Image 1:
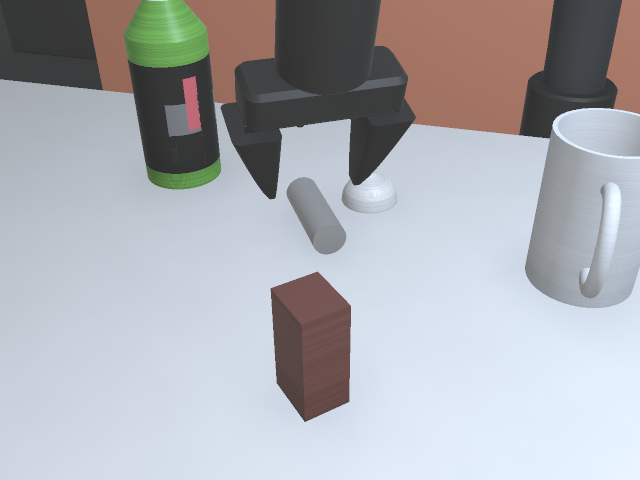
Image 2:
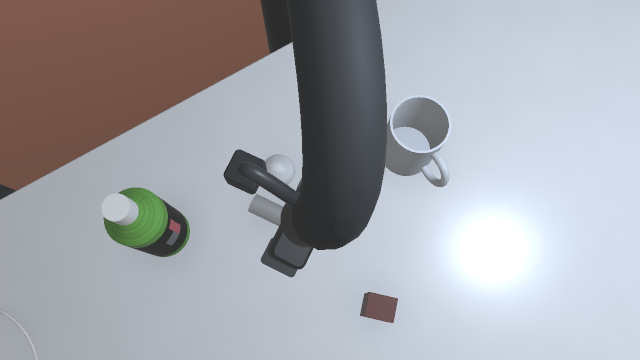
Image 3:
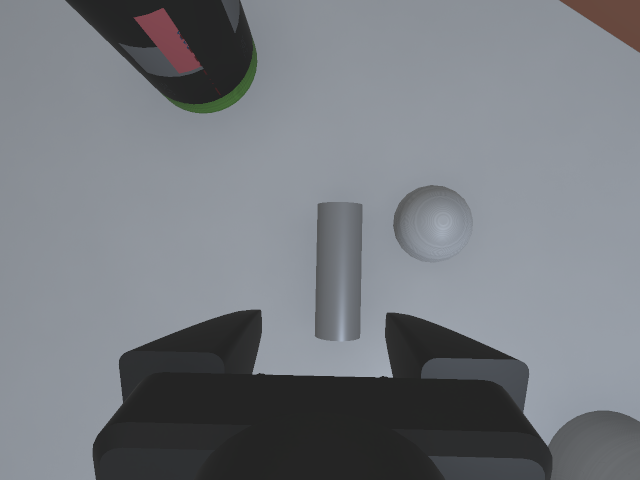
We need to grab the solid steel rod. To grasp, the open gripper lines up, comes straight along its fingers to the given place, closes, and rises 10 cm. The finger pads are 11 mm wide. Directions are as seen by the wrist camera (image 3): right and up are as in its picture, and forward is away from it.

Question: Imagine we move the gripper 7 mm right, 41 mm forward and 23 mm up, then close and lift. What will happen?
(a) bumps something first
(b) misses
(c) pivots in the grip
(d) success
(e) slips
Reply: d

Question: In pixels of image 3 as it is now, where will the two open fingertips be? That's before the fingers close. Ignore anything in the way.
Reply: (284, 265) and (385, 268)
